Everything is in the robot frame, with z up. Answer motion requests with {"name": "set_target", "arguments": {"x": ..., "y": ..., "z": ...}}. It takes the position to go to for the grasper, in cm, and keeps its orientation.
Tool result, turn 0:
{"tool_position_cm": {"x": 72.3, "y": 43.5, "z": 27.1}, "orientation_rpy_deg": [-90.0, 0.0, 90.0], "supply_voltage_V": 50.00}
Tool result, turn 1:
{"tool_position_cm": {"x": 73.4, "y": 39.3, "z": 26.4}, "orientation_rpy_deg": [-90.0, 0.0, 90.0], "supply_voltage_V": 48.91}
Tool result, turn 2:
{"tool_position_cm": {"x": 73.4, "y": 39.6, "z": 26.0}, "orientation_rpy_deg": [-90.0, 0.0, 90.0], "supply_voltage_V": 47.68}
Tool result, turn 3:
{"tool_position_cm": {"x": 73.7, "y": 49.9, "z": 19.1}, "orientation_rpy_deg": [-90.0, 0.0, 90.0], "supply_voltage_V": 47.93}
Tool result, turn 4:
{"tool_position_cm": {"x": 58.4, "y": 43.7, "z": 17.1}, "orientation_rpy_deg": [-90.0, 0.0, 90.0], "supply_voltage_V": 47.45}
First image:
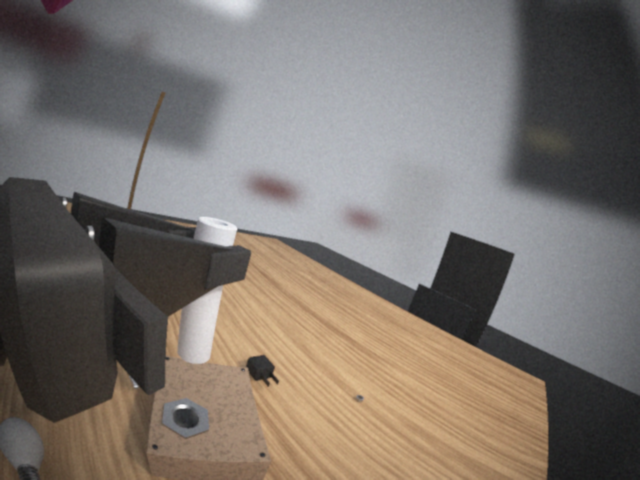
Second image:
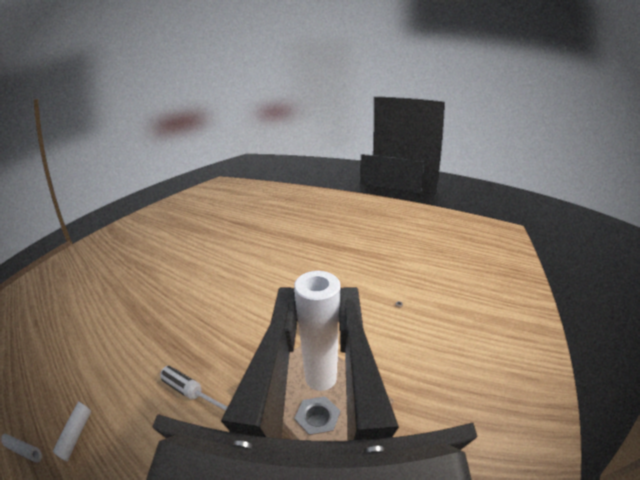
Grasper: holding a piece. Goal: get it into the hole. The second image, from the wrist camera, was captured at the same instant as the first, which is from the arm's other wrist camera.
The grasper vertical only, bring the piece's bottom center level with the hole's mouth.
{"name": "set_target", "arguments": {"x": 58.4, "y": 43.7, "z": 10.4}}
